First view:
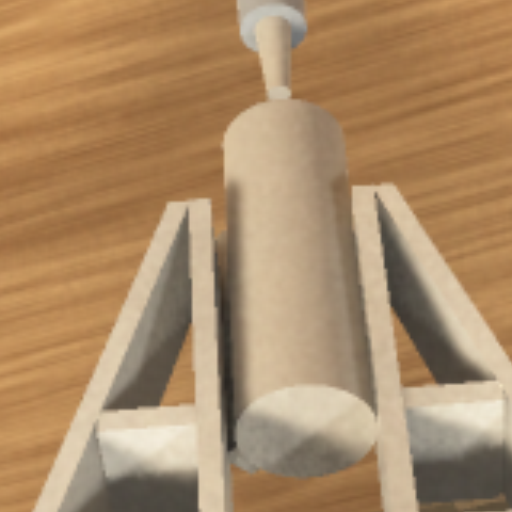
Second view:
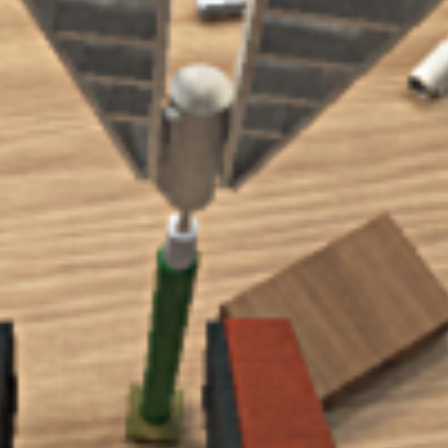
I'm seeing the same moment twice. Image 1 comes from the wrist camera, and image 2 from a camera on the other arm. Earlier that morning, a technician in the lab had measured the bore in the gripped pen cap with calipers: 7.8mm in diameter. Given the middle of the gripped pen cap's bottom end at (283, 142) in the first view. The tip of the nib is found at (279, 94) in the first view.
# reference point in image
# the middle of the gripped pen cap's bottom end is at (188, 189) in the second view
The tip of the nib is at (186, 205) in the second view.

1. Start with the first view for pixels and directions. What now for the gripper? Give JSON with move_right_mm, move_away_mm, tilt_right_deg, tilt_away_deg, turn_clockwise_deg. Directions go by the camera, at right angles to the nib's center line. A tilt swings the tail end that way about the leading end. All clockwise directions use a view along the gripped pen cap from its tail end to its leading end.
{"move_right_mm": 0.0, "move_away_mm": 0.1, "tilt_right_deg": 0, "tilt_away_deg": 2, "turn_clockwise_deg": 0}
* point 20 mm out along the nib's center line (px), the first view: (295, 271)
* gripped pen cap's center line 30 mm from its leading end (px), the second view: (201, 90)
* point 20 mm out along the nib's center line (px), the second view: (194, 148)
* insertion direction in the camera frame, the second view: [0.01, 0.43, 0.90]
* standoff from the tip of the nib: 5.9 mm
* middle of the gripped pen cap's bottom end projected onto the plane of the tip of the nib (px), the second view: (186, 205)
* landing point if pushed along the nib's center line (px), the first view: (279, 93)
